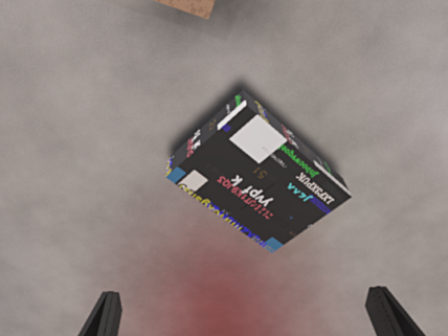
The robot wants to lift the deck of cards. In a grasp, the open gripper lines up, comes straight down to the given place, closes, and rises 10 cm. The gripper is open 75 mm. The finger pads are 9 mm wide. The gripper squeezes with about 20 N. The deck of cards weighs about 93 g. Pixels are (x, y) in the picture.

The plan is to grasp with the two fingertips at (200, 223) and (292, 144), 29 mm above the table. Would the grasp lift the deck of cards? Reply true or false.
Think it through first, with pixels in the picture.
Way in: clear.
Between the pads: nothing. They close 10 mm short of it.
Answer: false
